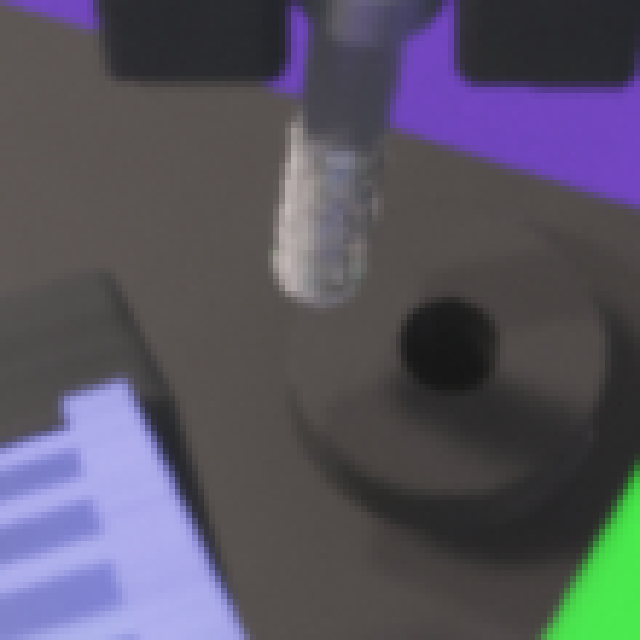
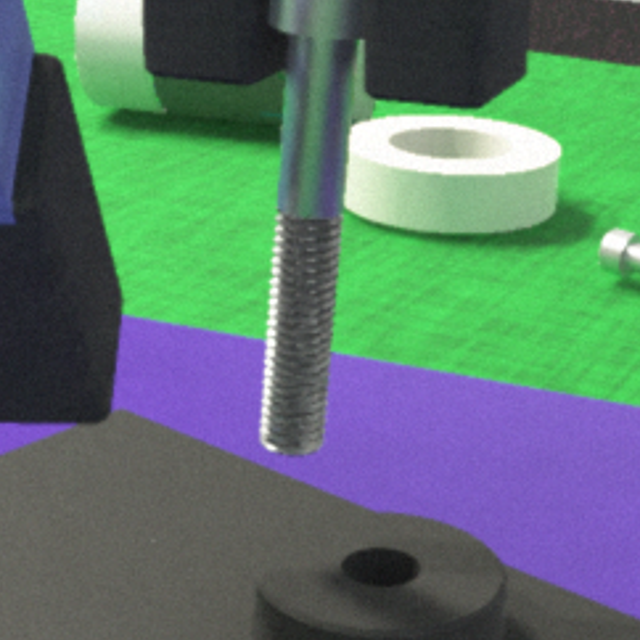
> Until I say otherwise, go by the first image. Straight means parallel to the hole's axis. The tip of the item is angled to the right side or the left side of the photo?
It is angled to the left side.
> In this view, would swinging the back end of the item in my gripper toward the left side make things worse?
No
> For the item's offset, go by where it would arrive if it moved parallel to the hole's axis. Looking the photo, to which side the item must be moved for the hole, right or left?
Right
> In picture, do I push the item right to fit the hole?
Yes
